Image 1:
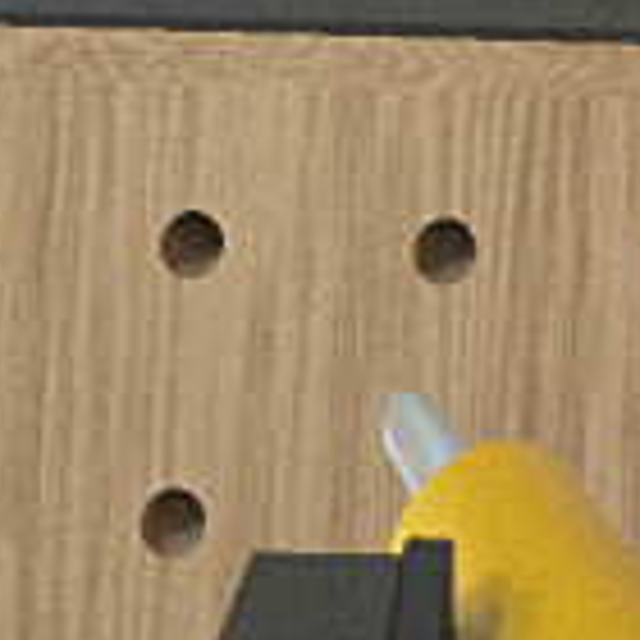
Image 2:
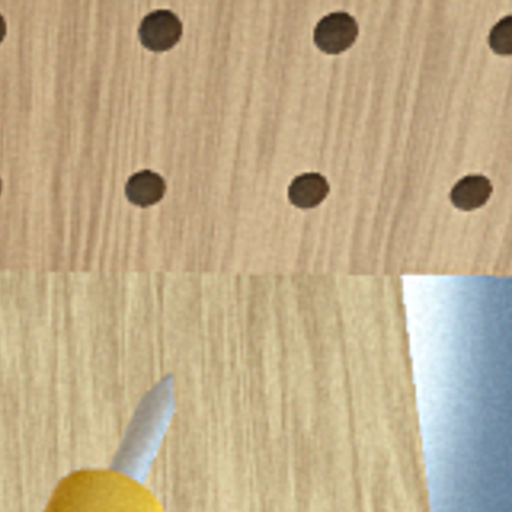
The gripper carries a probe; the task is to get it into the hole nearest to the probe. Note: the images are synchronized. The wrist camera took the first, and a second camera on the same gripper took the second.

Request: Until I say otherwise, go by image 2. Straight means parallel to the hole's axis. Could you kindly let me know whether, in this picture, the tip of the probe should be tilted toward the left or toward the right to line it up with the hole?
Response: The tip should be tilted toward the left.
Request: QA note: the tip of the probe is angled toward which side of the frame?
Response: Right
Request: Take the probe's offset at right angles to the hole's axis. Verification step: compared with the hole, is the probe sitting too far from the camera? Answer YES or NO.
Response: YES
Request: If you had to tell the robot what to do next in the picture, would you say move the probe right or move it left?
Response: I'd say move it right.
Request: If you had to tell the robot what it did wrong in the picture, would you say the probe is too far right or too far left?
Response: I'd say it's too far left.
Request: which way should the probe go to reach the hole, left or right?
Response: right
